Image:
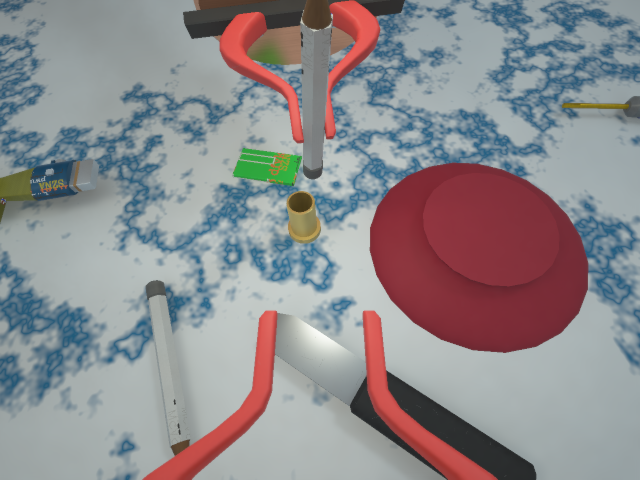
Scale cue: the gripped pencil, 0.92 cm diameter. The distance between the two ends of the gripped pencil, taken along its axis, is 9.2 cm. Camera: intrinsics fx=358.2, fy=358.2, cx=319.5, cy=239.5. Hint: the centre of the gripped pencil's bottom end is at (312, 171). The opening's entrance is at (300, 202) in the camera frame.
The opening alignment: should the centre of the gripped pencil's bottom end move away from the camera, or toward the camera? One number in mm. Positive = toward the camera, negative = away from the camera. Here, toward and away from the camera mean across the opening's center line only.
3.3

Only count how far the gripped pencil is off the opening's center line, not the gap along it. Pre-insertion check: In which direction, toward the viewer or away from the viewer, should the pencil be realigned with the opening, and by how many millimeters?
Toward the viewer, 3.3 mm

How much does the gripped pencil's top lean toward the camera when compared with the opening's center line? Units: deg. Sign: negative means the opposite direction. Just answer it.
9

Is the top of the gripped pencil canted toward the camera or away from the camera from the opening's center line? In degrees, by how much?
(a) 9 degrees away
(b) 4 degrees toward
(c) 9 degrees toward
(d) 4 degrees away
c

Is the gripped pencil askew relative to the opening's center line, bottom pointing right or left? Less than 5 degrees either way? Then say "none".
none

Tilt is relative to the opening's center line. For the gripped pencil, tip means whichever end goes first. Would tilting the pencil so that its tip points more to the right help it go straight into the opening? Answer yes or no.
yes

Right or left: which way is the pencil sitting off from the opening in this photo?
right

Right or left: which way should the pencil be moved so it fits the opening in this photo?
left
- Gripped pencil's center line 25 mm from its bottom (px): (313, 140)
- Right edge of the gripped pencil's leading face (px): (320, 171)
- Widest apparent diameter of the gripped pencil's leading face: 15 px
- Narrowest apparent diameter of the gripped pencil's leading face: 13 px
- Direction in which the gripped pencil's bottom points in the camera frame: [-0.03, 0.33, 0.94]
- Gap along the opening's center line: 19.0 mm
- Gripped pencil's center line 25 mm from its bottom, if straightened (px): (309, 132)
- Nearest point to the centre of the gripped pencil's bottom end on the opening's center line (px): (296, 179)
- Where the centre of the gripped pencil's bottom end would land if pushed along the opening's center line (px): (314, 195)
